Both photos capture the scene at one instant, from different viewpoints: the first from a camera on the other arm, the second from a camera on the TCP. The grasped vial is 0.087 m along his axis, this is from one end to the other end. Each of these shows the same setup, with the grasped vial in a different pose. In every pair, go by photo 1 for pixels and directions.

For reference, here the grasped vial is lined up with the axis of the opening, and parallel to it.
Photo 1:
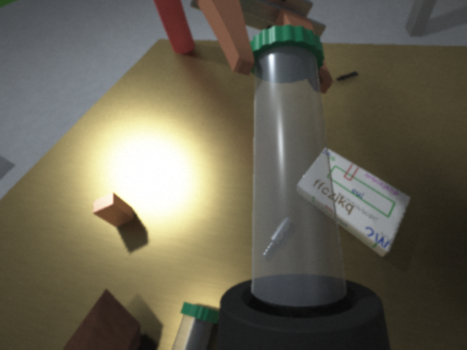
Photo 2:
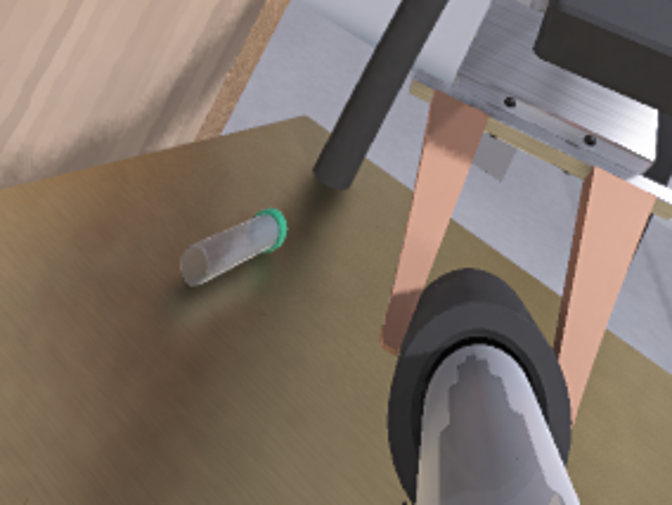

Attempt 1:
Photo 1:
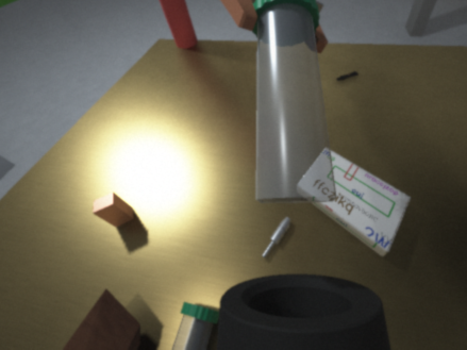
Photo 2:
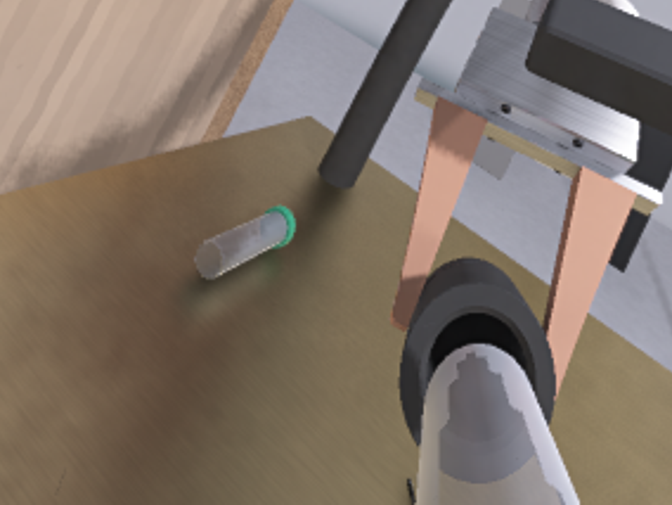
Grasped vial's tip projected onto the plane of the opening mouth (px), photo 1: (301, 292)

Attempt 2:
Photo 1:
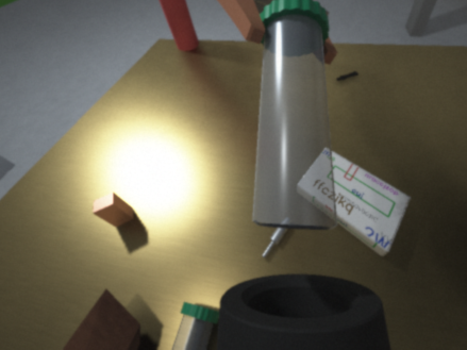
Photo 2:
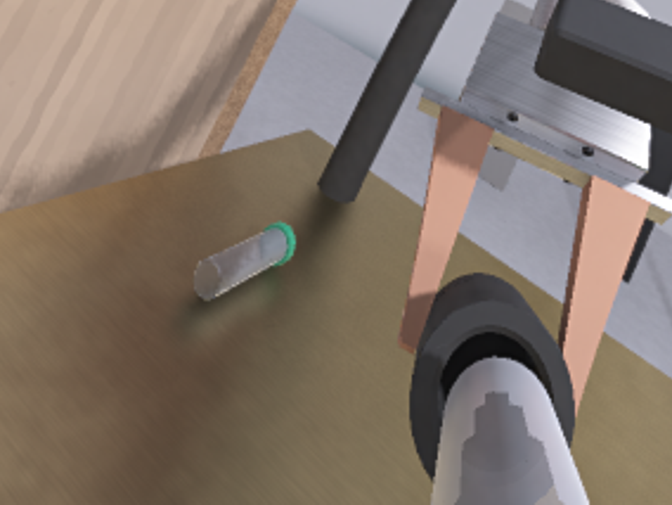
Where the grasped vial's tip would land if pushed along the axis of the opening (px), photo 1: (297, 293)
